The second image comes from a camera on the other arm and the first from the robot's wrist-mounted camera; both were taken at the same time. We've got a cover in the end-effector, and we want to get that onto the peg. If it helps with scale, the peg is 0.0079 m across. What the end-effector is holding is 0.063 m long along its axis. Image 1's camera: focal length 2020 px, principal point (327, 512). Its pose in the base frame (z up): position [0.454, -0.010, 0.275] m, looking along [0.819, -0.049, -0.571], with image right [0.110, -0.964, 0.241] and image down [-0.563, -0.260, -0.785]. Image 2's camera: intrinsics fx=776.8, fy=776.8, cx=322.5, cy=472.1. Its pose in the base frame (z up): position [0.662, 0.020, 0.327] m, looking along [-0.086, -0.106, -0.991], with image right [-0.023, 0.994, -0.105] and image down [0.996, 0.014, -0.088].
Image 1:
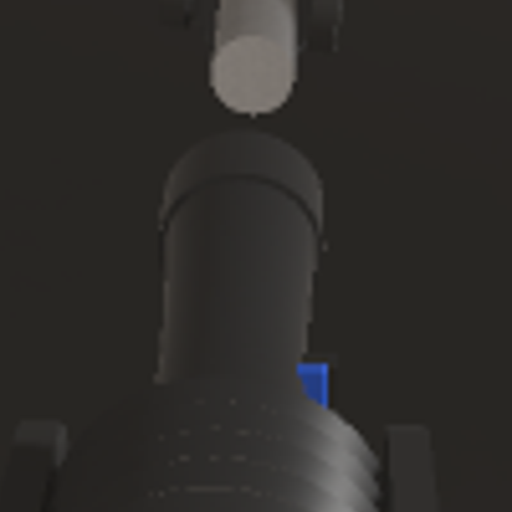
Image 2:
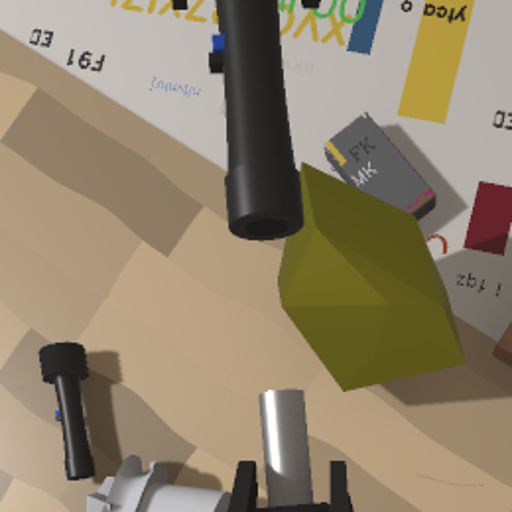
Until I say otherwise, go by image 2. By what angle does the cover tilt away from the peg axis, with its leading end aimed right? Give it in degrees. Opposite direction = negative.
0
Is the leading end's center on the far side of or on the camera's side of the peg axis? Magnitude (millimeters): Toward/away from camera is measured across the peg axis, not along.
0 mm
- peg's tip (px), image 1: (252, 75)
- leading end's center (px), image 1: (243, 203)
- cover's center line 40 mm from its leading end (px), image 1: (227, 452)
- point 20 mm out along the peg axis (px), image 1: (247, 158)
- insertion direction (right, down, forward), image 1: [-0.01, -0.55, 0.84]
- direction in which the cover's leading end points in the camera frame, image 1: [-0.01, -0.55, 0.84]
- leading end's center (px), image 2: (266, 227)
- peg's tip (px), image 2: (281, 393)
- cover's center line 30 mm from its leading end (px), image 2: (252, 62)
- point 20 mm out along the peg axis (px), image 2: (271, 280)
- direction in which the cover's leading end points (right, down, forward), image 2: [0.09, 0.99, -0.05]
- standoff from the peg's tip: 29 mm
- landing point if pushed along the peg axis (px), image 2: (281, 393)
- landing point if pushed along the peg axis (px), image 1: (252, 75)
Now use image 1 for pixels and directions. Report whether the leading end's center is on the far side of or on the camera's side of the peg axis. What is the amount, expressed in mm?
0 mm
